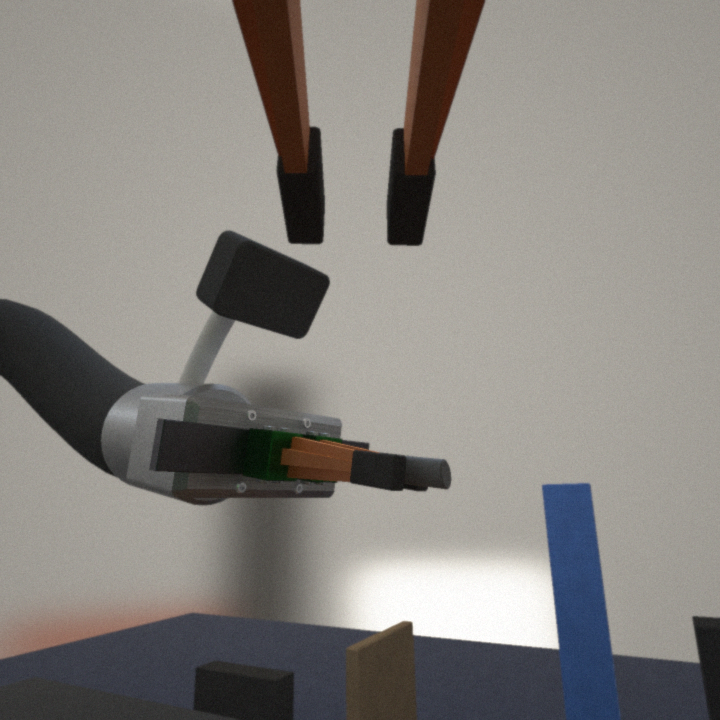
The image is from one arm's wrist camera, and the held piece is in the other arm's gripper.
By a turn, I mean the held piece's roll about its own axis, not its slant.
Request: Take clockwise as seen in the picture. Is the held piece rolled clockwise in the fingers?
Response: No

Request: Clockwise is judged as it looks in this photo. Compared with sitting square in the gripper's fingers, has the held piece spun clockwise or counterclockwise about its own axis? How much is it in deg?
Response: Counterclockwise, 25°
